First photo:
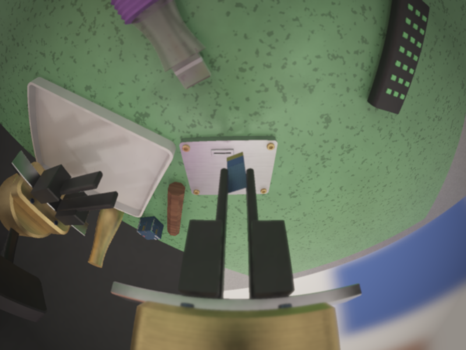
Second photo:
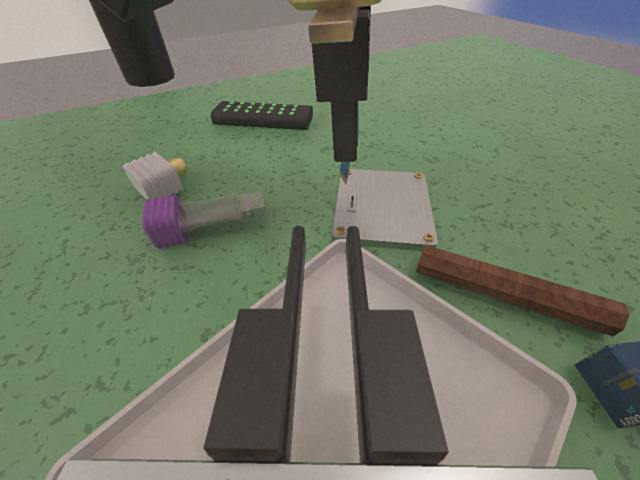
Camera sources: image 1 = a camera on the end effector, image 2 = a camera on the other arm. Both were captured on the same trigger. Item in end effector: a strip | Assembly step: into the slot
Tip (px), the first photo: (234, 154)
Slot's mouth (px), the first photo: (222, 153)
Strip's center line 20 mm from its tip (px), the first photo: (236, 176)
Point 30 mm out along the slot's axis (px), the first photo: (221, 180)
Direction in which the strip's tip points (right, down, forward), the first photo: [-0.06, -0.78, 0.62]
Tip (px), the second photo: (342, 179)
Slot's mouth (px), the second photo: (352, 201)
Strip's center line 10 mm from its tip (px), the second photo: (344, 167)
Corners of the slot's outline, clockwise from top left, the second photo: (351, 195), (353, 195), (352, 208), (350, 207)
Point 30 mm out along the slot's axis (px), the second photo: (355, 165)
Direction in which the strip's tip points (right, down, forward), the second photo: [-0.08, 0.71, 0.70]
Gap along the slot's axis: 11.7 mm
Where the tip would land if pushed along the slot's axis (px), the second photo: (342, 192)
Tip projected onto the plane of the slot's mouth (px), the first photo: (234, 145)
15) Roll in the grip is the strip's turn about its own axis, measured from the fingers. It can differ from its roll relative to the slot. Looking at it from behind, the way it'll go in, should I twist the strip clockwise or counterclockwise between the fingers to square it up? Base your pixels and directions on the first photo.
clockwise
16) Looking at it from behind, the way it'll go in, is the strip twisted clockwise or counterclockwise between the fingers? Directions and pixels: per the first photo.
counterclockwise
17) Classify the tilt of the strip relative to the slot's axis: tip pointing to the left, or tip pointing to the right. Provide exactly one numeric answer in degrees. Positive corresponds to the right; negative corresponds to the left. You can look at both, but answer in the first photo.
-2.7
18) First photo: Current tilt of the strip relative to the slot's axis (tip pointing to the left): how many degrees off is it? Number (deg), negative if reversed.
2.7
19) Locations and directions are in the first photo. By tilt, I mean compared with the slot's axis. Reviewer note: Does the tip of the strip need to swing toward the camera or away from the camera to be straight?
The tip needs to swing 5.0° away from the camera.
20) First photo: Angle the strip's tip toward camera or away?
away
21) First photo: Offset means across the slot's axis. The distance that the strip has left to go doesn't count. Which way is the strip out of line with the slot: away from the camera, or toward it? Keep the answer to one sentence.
It is out of line toward the camera.
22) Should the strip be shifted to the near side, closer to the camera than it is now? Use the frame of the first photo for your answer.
No
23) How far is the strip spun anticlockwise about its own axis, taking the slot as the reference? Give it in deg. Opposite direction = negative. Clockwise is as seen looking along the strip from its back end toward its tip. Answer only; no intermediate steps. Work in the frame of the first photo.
24.6
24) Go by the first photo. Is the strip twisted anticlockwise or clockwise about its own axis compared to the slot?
Anticlockwise
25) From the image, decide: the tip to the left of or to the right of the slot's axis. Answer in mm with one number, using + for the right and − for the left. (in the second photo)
-7.6
